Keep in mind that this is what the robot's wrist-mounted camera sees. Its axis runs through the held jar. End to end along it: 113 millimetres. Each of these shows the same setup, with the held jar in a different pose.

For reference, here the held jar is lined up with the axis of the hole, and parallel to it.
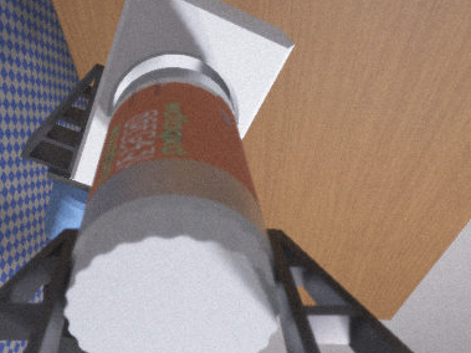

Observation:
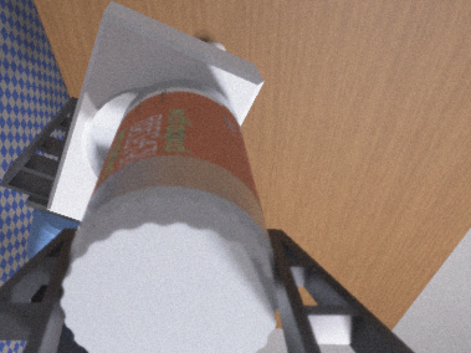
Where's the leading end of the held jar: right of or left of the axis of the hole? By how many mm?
Right, 15 mm
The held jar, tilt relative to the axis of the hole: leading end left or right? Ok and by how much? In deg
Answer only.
Right, 2.1°
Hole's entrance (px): (146,153)
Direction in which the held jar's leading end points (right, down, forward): [0.05, -0.56, 0.83]
